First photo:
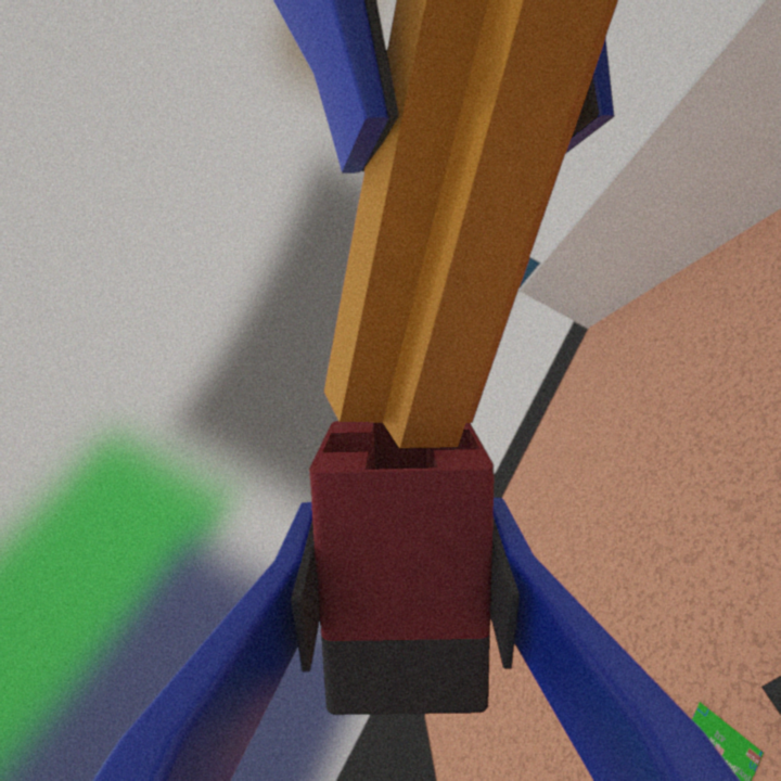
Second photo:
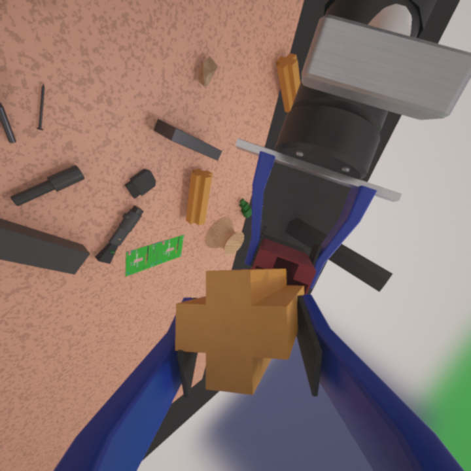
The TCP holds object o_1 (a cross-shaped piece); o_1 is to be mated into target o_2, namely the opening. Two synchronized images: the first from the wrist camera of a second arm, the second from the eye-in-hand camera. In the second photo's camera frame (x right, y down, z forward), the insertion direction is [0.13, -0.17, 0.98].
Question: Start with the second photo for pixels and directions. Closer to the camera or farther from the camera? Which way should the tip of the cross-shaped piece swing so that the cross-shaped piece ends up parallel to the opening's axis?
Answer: closer

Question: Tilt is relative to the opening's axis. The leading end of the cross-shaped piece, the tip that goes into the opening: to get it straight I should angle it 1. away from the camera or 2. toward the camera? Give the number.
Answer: 2

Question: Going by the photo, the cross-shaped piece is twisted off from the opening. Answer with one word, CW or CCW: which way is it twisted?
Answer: CCW

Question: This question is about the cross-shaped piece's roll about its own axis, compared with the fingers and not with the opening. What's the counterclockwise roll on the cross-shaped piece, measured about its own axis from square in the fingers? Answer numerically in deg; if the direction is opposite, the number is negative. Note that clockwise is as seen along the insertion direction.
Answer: -1

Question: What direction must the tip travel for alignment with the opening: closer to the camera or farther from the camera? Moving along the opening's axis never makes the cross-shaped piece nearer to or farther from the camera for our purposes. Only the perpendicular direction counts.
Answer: closer

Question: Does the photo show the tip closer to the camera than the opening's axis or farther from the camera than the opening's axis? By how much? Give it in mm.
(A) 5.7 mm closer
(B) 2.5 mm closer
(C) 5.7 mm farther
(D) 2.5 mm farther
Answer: C

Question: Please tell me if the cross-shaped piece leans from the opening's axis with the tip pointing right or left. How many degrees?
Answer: right, 9 deg

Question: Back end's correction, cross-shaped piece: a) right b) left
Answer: a
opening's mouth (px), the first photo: (400, 440)
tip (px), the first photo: (399, 407)
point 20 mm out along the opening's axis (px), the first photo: (398, 364)
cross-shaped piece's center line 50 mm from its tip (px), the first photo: (450, 213)
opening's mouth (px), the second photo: (278, 285)
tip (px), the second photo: (275, 297)
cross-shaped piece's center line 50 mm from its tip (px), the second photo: (260, 307)
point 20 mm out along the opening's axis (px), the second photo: (279, 296)
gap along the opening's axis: 7.2 mm
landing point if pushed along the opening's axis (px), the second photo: (275, 293)
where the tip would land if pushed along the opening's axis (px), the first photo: (400, 433)
